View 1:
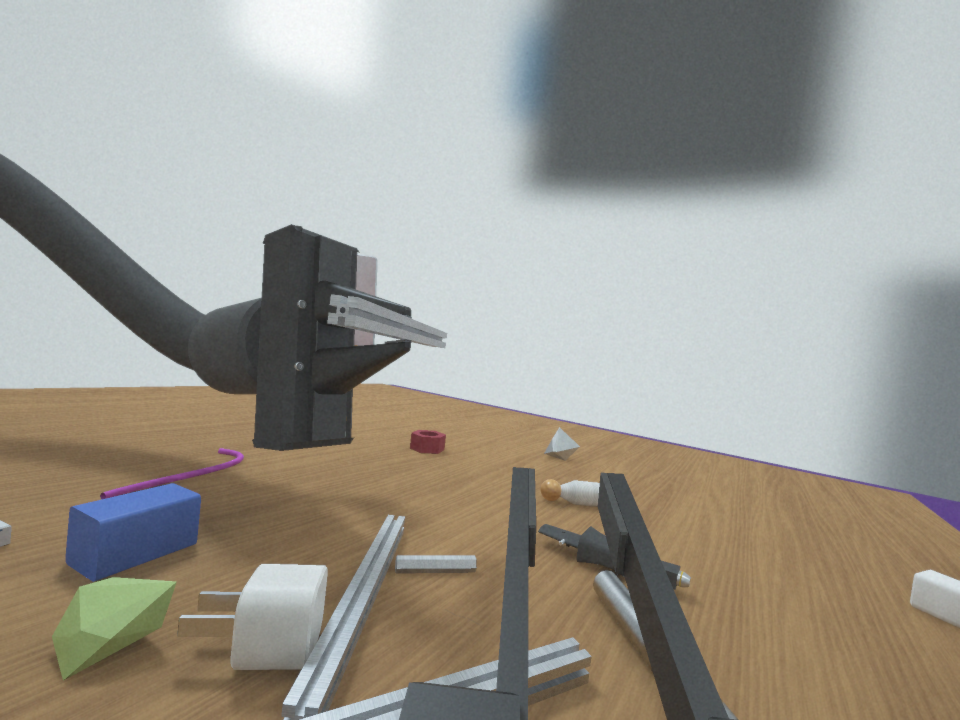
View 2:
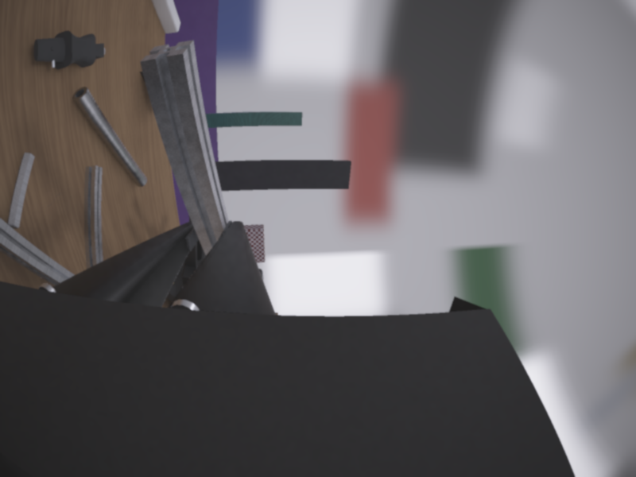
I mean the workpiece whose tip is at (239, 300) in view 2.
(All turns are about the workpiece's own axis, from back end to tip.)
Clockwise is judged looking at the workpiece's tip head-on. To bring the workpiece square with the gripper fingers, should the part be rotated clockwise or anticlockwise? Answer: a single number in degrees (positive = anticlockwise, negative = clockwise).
7.5

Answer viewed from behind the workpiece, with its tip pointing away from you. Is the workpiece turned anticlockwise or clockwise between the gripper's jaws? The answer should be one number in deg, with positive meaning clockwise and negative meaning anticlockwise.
-7.5

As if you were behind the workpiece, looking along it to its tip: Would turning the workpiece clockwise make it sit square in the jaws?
Yes
